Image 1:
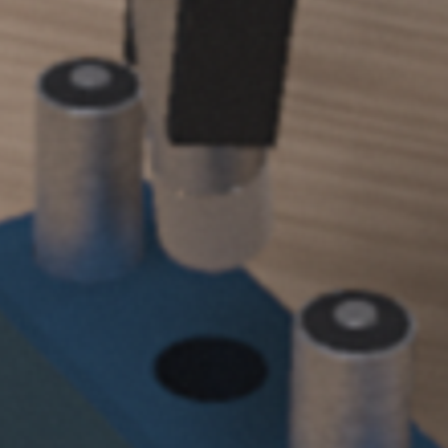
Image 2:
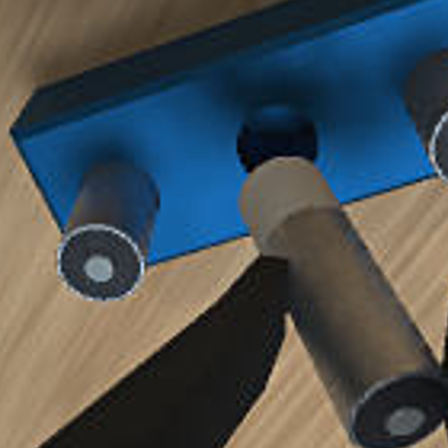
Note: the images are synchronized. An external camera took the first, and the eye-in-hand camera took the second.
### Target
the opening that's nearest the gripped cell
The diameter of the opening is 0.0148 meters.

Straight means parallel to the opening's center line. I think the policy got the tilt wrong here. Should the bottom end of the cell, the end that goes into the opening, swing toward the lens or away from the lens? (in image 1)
toward
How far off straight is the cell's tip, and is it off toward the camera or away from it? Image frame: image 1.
18°, away from the camera
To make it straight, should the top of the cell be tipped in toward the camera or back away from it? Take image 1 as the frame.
It should be tipped 18 degrees back away from the camera.
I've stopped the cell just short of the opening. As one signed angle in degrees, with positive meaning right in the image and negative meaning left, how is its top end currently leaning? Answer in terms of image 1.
-5°
